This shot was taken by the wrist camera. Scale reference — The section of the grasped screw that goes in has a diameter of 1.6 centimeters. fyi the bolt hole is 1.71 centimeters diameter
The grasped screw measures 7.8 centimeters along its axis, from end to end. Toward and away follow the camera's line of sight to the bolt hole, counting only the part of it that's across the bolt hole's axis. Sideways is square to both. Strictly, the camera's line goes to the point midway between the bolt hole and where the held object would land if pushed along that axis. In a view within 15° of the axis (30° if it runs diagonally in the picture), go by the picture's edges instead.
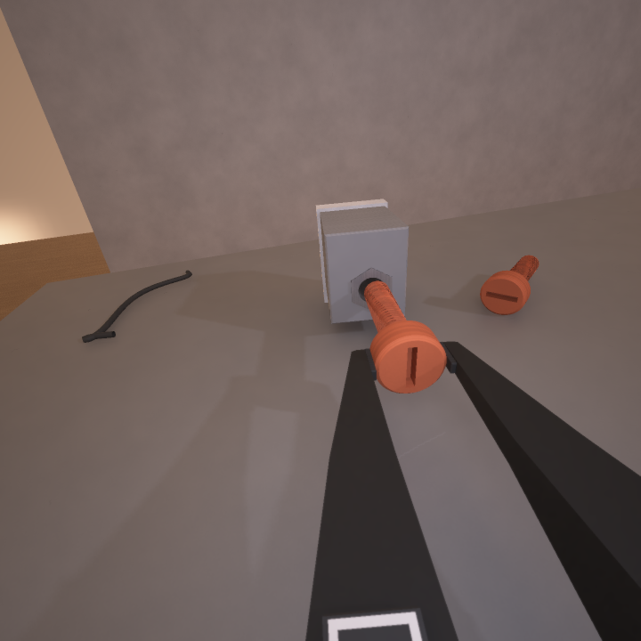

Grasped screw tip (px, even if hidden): (376, 292)
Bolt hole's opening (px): (371, 290)
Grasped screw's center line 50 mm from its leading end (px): (395, 333)
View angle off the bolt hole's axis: 26.0 degrees
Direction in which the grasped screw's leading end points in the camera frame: [-0.04, -0.48, 0.88]
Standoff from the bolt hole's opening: 3.7 mm
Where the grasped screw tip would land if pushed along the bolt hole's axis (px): (375, 289)

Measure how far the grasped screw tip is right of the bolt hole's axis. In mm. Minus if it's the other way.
2.0

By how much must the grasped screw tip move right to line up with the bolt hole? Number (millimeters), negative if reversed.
-2.0

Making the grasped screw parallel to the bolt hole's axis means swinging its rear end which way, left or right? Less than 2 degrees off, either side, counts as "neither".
neither
